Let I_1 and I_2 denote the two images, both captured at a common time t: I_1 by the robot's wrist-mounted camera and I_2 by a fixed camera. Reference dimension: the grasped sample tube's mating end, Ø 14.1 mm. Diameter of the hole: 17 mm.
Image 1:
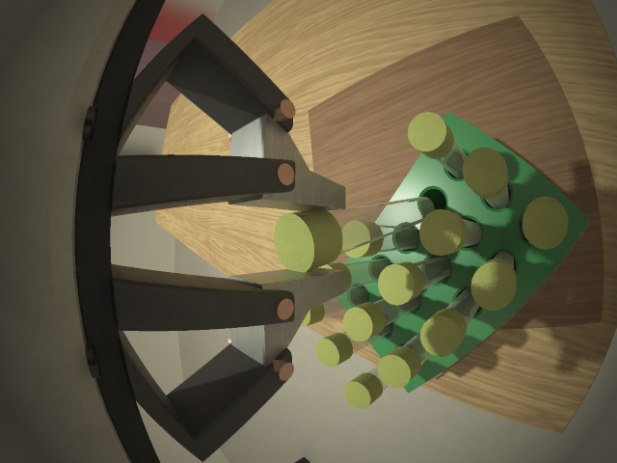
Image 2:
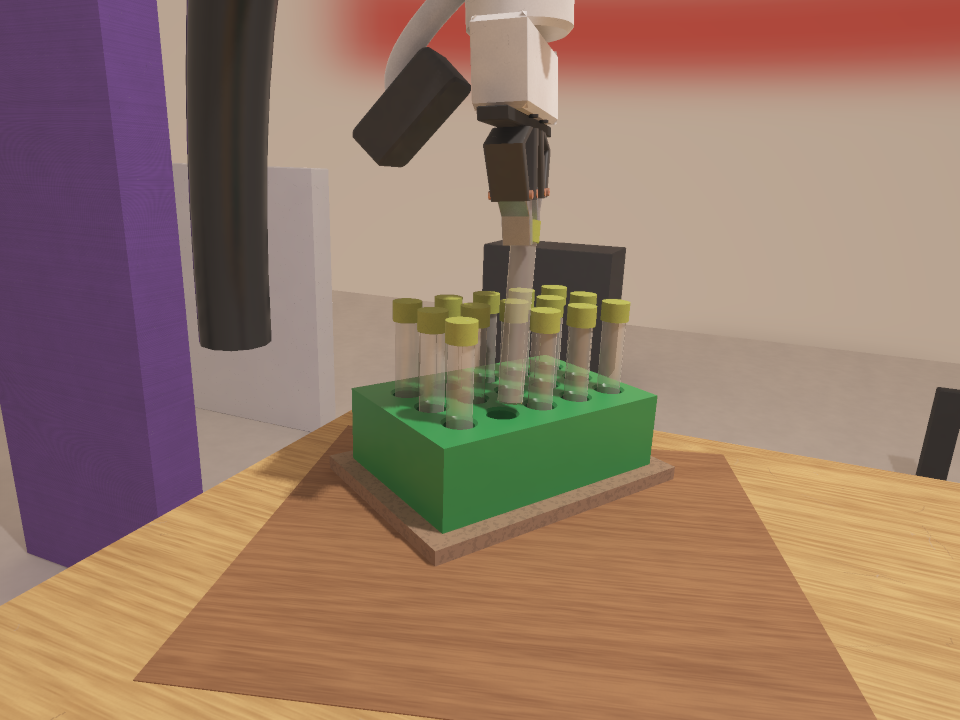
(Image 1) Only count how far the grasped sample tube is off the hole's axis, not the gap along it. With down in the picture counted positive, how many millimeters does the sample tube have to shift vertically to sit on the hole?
-4.9 mm

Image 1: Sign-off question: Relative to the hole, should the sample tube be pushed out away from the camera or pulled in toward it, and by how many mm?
In toward the camera, 2.4 mm

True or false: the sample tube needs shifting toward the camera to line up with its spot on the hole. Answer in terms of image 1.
True

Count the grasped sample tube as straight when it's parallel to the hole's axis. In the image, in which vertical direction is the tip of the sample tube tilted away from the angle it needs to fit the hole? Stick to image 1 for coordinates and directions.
Up

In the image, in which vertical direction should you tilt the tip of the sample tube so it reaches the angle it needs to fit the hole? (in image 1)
Down

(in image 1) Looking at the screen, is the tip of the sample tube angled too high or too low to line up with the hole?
Too high
